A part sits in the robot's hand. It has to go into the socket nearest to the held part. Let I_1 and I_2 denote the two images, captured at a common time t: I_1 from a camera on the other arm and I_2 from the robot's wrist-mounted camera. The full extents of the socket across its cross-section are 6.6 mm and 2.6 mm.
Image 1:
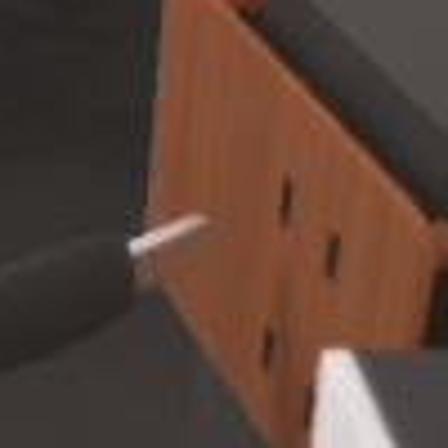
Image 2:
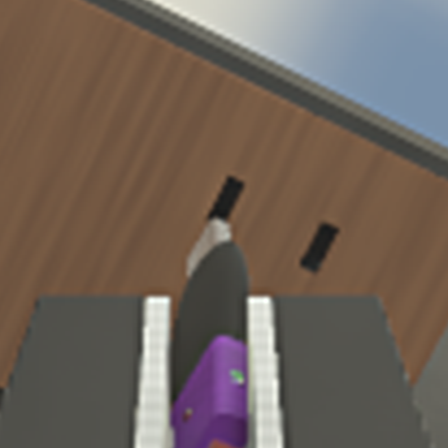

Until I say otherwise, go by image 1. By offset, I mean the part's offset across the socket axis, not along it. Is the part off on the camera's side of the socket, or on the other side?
the other side

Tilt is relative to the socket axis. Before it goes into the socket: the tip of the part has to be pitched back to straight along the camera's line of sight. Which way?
Toward the lens

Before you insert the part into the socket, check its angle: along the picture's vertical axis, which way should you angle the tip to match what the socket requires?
Down

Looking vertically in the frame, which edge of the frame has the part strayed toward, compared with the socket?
The bottom edge

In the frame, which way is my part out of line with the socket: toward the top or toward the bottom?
bottom
